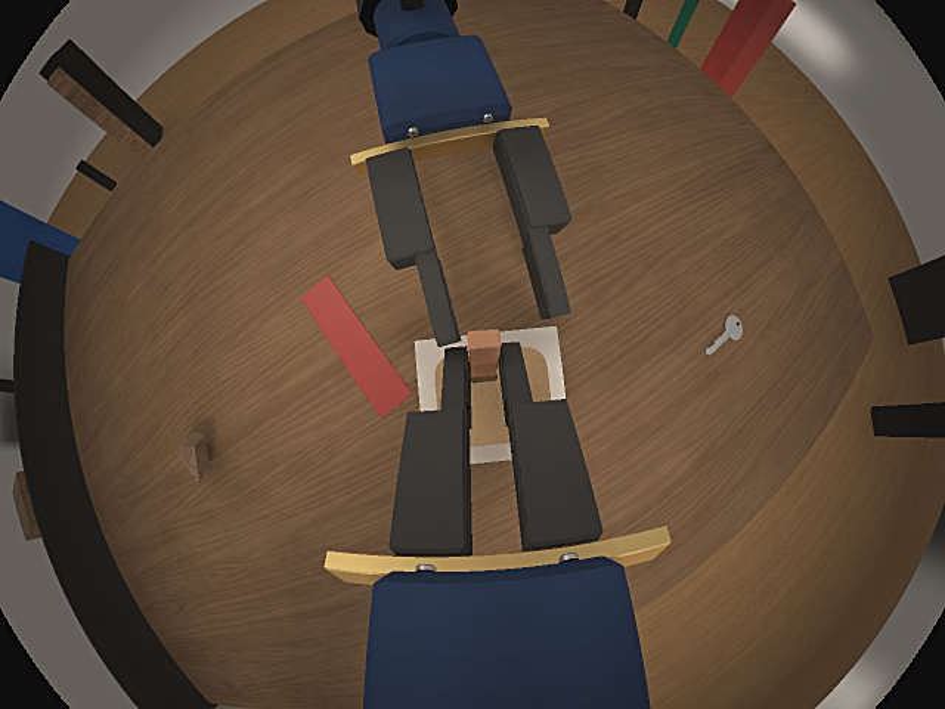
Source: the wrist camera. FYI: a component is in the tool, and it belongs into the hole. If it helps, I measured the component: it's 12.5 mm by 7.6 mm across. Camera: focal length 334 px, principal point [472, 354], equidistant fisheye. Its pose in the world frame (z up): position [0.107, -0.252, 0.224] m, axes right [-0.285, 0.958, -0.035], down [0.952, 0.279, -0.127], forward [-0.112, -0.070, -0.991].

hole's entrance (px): [483, 373]
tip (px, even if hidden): [482, 369]
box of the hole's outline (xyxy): [468, 362, 497, 383]
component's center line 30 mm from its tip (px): [483, 345]
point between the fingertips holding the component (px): [483, 357]
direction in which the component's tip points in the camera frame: [0.02, 0.36, 0.93]
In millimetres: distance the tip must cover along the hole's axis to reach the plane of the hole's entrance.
Hard to tell from nearly end-on: probably 10 to 29 mm. A look from the side would help.
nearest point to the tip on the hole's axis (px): [483, 371]
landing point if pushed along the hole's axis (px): [483, 371]
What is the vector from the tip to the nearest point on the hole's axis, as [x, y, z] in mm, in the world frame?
[0.9, 0.4, 0.0]
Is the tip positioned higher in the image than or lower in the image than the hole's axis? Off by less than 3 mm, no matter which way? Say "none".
none
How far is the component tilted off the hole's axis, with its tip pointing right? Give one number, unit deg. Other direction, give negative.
-0.9
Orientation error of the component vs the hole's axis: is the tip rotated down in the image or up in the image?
down
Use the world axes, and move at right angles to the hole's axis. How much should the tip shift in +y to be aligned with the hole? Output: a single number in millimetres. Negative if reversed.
0.4
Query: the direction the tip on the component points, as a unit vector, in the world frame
[0.23, 0.05, -0.97]
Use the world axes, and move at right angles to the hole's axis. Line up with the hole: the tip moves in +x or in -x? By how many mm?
+x, 0.9 mm
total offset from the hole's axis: 1.0 mm
